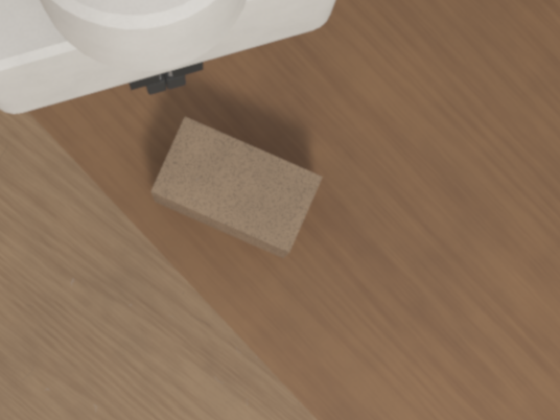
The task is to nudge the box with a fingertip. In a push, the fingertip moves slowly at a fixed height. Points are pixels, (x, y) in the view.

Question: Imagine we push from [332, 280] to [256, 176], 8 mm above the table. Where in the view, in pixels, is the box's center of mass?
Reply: [235, 189]

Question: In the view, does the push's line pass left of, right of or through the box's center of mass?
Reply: Right of it

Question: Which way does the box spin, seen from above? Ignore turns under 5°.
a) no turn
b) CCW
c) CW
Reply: b
